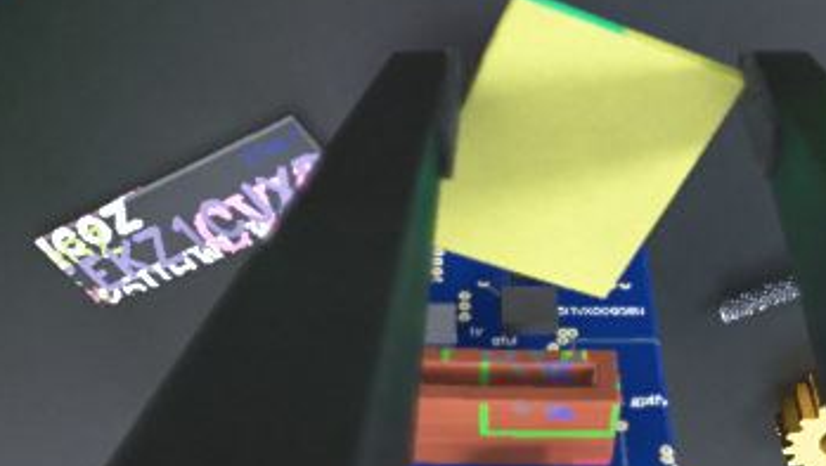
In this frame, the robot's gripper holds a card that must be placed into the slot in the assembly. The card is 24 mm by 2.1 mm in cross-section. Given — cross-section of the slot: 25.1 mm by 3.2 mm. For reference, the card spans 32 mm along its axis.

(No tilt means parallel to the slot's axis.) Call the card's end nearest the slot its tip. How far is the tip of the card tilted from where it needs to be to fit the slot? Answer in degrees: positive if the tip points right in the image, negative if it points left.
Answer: -20°
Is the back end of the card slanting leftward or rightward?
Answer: It slants rightward.
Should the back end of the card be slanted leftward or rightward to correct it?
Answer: It should be slanted leftward.
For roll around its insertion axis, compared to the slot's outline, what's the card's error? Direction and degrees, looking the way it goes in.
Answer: Clockwise 2°
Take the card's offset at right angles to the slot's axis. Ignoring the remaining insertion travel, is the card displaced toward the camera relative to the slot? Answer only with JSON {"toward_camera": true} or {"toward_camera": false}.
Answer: {"toward_camera": true}
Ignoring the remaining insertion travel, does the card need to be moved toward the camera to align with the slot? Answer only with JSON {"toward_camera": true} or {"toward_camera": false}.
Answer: {"toward_camera": false}
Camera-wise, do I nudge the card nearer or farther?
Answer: farther
